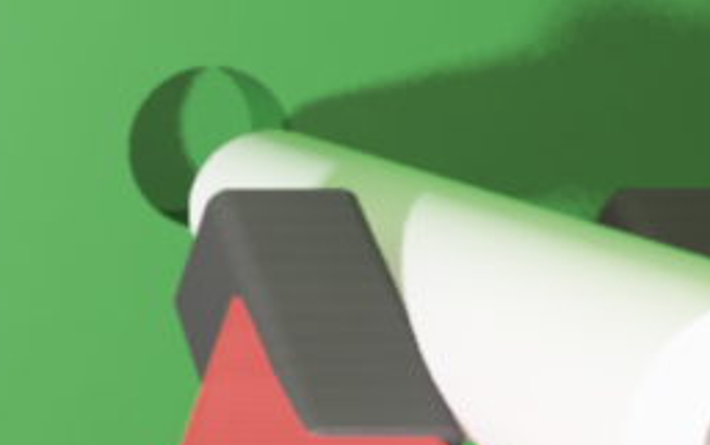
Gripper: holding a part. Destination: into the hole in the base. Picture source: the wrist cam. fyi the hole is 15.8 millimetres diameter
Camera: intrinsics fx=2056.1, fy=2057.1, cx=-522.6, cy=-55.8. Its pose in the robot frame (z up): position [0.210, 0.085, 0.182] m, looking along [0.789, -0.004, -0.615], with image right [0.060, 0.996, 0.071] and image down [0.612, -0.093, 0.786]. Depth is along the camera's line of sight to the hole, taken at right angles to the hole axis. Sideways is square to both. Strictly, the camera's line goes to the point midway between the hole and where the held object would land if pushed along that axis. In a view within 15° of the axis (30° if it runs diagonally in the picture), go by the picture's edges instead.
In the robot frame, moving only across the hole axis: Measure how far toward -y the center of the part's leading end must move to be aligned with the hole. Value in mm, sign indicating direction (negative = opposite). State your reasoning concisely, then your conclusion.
Move toward the bottom of the picture ≈ -3.1 mm, along [0.57, -0.48, 0.67]
Move away from the viewer ≈ -1.9 mm, along [0.31, 0.88, 0.36]
y: -3.1 × -0.48 + -1.9 × 0.88 = -0.2 mm
Answer: 0.2
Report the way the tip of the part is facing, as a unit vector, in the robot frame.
[0.80, 0.13, -0.59]
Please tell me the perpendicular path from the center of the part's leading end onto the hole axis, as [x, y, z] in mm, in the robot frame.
[-2.4, -0.2, -2.7]
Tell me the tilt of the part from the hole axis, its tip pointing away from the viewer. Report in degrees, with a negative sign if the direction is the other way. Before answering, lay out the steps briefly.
If it were straight, the part would be seen about 23° from end-on
It's seen about 15° from end-on
Its rear end leans 23 - 15 = 8° toward the viewer, so its tip points away from the viewer
Answer: 8
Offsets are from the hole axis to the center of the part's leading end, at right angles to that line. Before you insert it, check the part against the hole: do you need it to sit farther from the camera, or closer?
Closer
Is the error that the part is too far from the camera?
Yes
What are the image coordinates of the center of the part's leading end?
(275, 212)
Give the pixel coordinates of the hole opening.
(210, 147)
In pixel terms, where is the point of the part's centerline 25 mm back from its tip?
(357, 251)
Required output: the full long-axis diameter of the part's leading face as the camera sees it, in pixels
172
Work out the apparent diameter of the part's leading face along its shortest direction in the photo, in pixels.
163
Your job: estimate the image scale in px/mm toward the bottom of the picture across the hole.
10.5
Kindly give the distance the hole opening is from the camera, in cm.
21.0 cm
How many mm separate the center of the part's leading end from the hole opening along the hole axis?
15.0 mm
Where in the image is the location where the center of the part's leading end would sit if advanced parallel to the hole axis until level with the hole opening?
(214, 185)
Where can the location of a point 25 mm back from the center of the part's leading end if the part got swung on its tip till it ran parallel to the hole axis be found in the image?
(402, 270)
